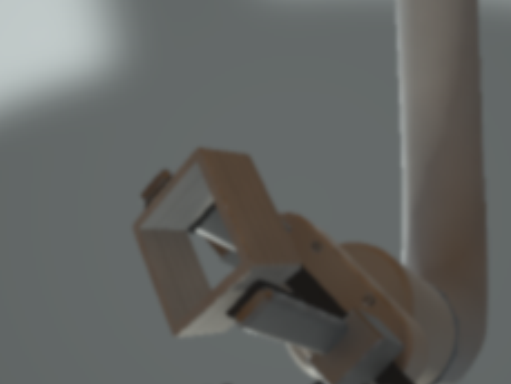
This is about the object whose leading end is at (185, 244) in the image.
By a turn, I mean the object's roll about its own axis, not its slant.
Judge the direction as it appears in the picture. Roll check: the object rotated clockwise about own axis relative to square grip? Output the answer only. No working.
Yes

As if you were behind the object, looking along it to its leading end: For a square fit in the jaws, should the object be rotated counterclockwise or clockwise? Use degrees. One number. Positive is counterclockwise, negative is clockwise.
-18

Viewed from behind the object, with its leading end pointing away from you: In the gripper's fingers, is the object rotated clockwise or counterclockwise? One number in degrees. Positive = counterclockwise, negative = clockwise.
18
